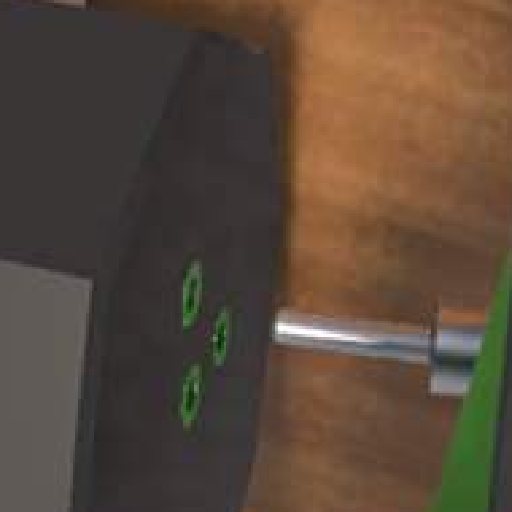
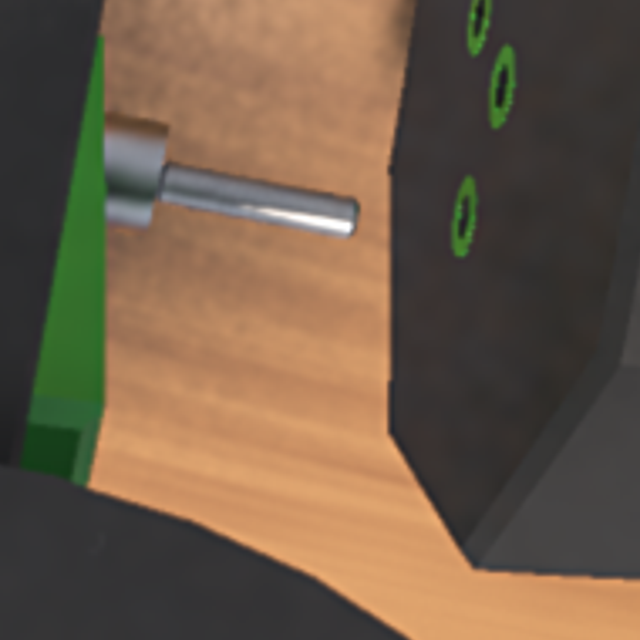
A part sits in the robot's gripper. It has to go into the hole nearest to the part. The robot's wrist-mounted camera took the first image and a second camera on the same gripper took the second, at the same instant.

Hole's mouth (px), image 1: (191, 294)
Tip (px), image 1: (274, 324)
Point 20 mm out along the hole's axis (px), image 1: (363, 325)
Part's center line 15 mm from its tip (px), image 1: (407, 343)
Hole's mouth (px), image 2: (464, 216)
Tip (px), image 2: (356, 219)
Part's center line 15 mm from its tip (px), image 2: (191, 187)
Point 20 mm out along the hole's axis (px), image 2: (249, 188)
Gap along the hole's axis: 10 mm
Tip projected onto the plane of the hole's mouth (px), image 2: (469, 233)
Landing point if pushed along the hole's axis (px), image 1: (184, 307)
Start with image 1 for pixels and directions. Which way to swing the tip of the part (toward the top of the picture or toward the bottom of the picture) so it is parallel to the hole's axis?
Up
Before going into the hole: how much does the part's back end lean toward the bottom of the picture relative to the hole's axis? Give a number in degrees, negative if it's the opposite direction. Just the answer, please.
-2
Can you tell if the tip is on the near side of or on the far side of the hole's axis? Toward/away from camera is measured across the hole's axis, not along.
Near side
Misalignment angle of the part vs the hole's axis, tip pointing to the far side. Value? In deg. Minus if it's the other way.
-5
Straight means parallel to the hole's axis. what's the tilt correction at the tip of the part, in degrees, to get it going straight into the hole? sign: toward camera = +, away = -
-5°
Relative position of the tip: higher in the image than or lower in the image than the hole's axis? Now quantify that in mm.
Lower, 2 mm
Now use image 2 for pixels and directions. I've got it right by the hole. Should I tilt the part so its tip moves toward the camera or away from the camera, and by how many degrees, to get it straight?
Tip away from the camera, 4°
